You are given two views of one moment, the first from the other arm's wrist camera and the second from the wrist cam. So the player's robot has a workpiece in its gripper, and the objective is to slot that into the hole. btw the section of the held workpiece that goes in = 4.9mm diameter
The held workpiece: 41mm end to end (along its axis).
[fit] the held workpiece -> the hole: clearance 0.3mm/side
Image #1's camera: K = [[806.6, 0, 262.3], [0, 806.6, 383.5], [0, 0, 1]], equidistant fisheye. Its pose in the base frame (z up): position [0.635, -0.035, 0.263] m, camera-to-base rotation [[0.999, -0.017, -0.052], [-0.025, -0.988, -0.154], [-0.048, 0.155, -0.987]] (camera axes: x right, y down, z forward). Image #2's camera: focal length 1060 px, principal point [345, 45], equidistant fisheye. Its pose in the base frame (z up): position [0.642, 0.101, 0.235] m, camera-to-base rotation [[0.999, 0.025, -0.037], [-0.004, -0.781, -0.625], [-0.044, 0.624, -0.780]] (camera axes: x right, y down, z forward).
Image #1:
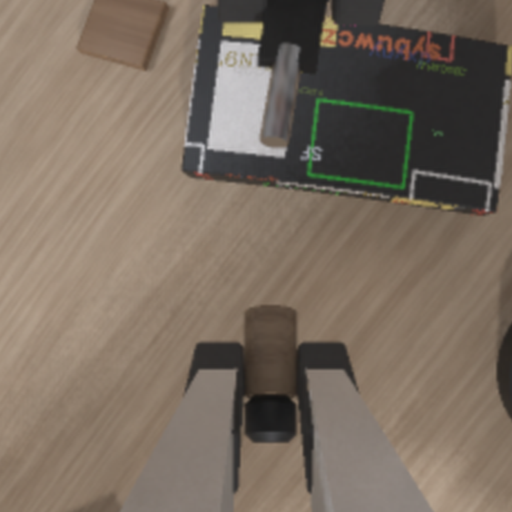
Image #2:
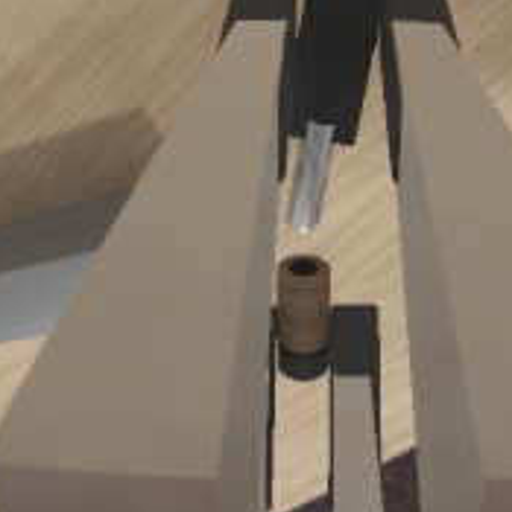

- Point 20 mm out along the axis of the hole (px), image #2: [303, 169]
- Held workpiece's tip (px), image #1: [273, 142]
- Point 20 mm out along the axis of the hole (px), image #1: [270, 207]
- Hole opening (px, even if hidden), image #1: [270, 310]
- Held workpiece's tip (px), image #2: [302, 222]
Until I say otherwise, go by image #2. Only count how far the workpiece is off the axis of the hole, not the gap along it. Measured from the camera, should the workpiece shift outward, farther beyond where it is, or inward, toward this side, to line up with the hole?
Outward
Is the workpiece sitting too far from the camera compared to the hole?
No
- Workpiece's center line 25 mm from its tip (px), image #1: [295, 16]
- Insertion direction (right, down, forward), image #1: [0.00, 0.99, -0.13]
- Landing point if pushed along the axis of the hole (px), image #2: [302, 345]
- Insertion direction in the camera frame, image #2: [-0.02, 0.92, 0.38]
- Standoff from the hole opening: 23 mm
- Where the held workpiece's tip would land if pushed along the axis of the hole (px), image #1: [274, 279]
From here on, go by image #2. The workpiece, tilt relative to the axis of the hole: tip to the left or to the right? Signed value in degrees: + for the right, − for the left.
-9
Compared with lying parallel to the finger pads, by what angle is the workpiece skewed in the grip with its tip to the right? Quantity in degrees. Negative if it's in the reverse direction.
-9
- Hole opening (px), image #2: [303, 267]
